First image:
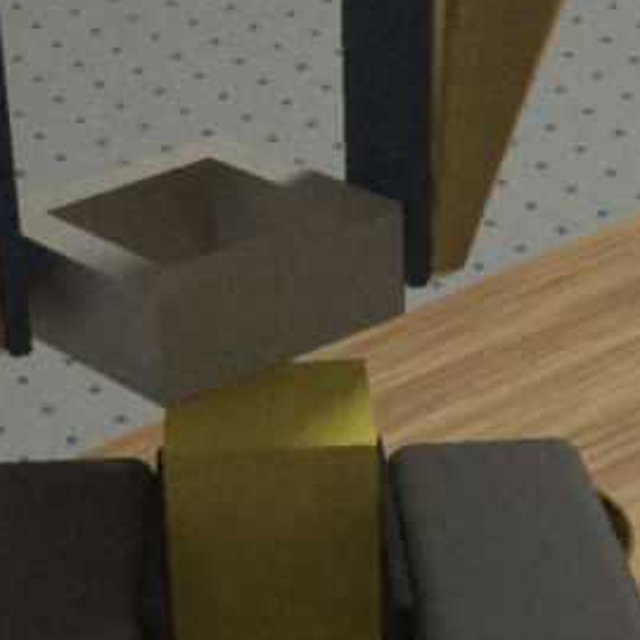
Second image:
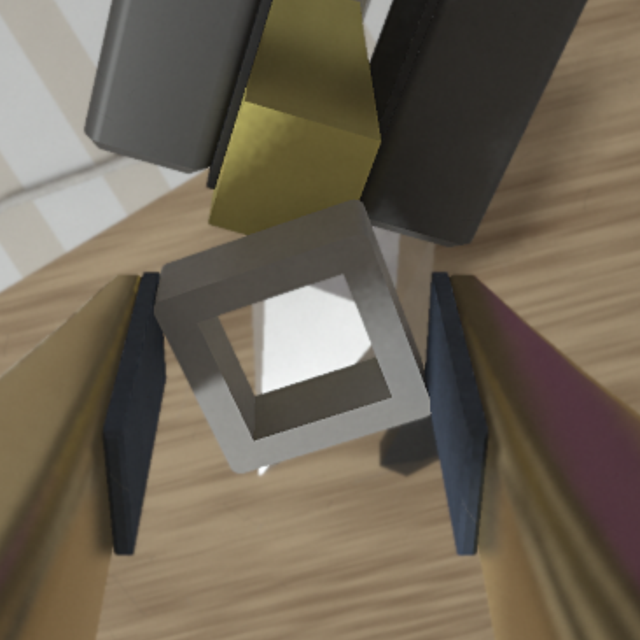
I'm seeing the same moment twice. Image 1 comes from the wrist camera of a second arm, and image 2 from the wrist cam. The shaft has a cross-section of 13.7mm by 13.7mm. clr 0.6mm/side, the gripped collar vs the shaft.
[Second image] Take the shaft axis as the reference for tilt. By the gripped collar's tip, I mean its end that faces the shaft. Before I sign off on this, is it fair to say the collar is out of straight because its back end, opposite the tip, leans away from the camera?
No
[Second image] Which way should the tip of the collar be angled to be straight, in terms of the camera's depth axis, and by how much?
Toward the camera, 2°
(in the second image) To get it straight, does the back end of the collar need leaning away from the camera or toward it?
Away from the camera
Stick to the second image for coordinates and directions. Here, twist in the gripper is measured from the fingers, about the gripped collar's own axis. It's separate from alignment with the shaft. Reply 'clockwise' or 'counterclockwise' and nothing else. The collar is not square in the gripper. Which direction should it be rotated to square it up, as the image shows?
clockwise
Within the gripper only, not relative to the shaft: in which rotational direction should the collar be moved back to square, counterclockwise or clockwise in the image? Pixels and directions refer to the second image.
Clockwise
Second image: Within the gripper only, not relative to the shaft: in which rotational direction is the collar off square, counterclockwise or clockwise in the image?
Counterclockwise
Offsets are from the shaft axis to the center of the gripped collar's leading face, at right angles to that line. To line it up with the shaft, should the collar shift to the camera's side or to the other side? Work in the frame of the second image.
the camera's side
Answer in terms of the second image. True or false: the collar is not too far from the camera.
False
